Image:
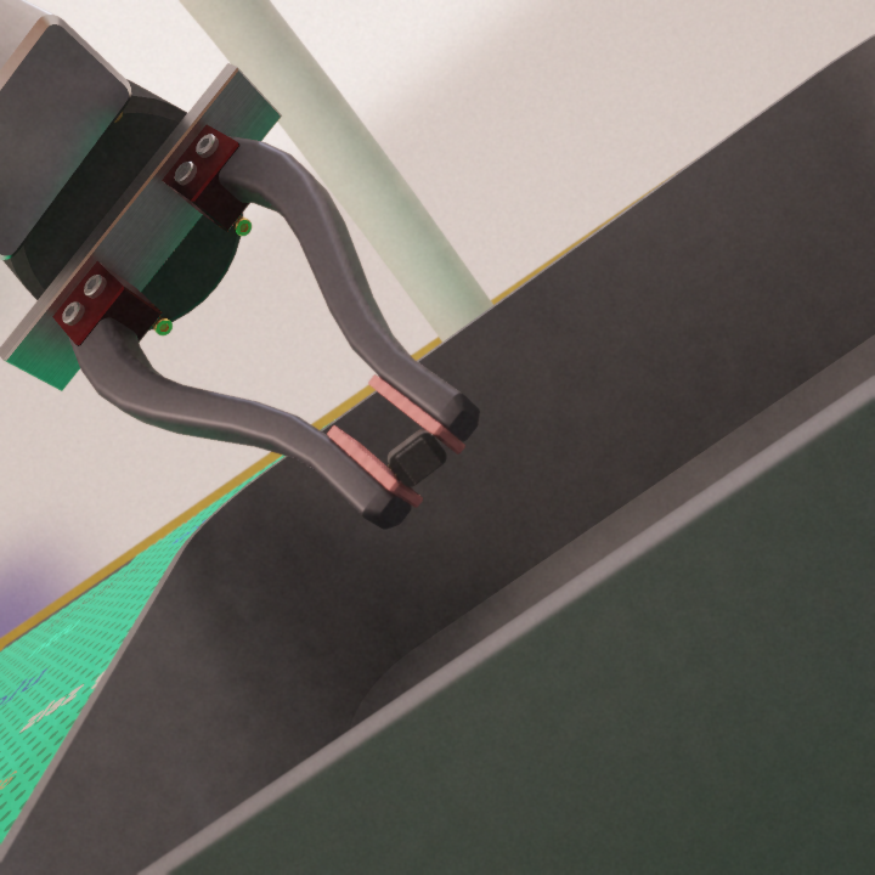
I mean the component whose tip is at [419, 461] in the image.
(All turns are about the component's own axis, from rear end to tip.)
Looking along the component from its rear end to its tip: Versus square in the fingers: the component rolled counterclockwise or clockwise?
counterclockwise
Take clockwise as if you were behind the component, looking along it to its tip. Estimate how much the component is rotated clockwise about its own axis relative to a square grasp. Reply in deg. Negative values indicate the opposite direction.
-14.3
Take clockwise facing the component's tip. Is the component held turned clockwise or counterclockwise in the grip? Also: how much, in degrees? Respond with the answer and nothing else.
clockwise, 14.3°
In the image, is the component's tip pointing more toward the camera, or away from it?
toward
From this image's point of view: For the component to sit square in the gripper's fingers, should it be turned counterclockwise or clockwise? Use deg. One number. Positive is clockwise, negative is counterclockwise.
-14.3
